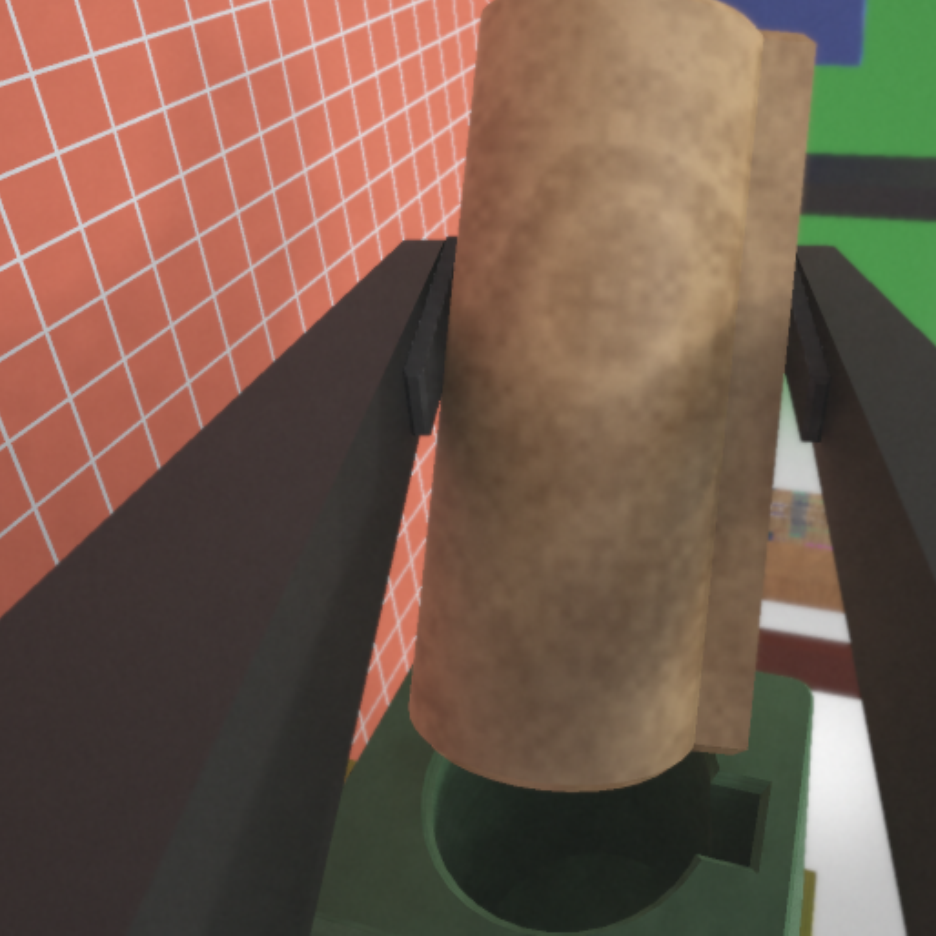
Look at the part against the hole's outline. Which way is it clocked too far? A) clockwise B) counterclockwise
B

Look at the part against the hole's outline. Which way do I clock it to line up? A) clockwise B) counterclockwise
A

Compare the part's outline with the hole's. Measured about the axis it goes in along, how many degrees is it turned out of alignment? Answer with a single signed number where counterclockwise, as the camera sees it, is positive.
+15 degrees

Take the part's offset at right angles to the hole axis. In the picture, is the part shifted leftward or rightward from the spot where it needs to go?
It's shifted leftward.

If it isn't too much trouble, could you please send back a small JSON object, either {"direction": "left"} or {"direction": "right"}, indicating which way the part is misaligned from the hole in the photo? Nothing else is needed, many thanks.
{"direction": "left"}

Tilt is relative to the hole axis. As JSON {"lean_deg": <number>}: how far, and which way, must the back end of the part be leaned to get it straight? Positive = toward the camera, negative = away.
{"lean_deg": 26}

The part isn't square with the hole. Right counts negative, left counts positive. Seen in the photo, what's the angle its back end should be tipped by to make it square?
12°

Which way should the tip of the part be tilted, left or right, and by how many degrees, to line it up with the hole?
Right, 12 degrees

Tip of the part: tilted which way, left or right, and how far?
12° to the left
